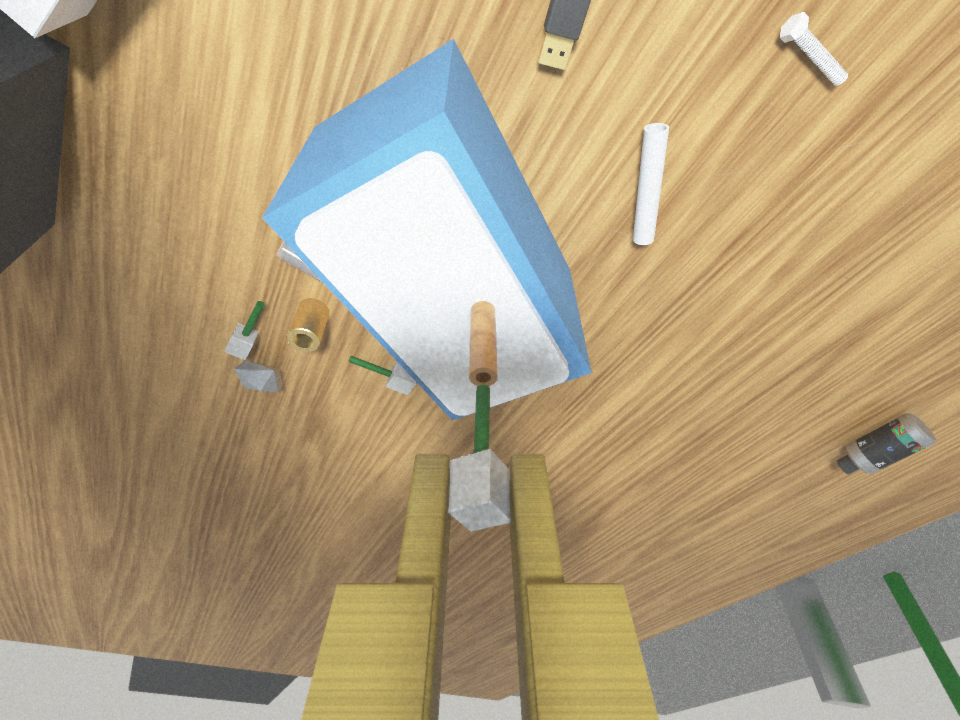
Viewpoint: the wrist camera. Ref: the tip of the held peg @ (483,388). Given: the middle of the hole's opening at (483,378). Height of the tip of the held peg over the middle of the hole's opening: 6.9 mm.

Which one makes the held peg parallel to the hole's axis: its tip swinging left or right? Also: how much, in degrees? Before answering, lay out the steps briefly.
Tip at (483,388)
30 mm back along its center line: (480,465)
If it were straight, that would be at (483,464)
The difference has a component of 2.8 px left
At about 3.36 px/mm, that's 2.8 / 3.36 = 0.8 mm
Its back end leans asin(0.8 / 30) = 2° that way, so its tip points right
So: 2° left
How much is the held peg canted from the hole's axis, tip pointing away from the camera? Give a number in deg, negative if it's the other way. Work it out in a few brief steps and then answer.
If it were straight, the held peg would be seen about 49° from end-on
It's seen about 49° from end-on
Its back end leans 49 - 49 = 0°
So: 0
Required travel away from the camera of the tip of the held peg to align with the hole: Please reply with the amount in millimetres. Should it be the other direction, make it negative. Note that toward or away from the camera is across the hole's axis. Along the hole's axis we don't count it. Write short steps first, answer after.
Tip at (483,388), hole at (483,378)
Gap along the axis ≈ 6.9 mm
Pushed straight in, it lands at (483,373)
Its miss has a component of 4.4 px towards the camera
Scale that way ≈ 1.95 px/mm
Offset = 4.4 / 1.95 = 2.3 mm
So: 2.3
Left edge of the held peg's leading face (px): (476,388)
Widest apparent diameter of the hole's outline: 15 px
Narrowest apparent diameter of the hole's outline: 10 px
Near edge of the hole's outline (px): (483,373)
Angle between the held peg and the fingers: 14°
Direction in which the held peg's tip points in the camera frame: [0.03, -0.72, 0.69]
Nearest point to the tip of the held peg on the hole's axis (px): (483,393)
